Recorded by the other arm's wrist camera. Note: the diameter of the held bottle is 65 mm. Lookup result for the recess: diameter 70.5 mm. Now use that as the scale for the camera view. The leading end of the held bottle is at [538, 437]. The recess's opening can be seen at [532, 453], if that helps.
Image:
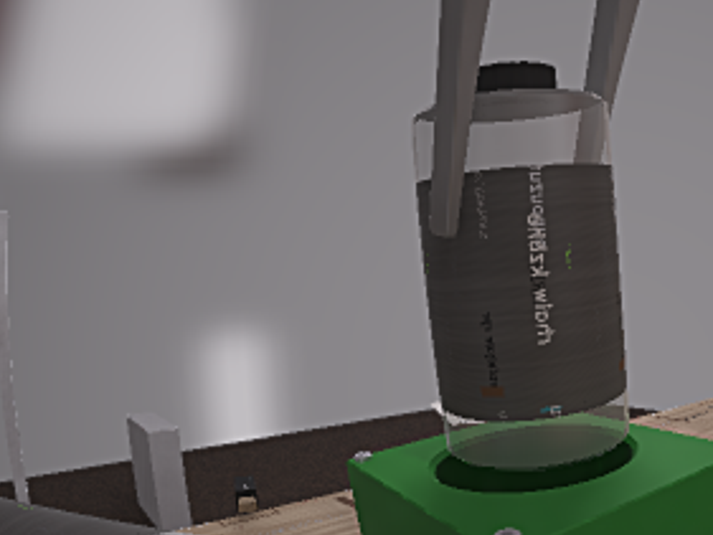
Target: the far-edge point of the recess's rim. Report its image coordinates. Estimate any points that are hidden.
[530, 427]
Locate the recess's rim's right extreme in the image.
[631, 442]
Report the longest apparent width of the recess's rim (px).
200
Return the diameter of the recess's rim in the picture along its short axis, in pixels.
61
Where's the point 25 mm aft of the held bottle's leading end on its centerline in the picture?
[531, 369]
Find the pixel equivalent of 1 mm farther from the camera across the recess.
0.9
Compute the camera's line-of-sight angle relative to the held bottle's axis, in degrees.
70
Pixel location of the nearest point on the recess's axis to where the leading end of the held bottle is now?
[531, 441]
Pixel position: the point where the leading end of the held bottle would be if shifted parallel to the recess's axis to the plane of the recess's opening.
[539, 449]
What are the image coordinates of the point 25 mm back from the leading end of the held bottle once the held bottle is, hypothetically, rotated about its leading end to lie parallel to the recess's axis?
[531, 368]
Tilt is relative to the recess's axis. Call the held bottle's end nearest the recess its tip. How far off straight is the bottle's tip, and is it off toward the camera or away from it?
3°, away from the camera
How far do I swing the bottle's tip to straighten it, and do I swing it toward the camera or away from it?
3°, toward the camera
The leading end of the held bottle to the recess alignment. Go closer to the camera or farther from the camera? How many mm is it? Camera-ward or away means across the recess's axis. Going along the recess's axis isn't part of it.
Hard to tell from this view: somewhere between 12.0 mm closer and 1.0 mm farther. I'd look again from closer, or from another side.
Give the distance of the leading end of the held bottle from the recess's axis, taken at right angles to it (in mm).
4.4
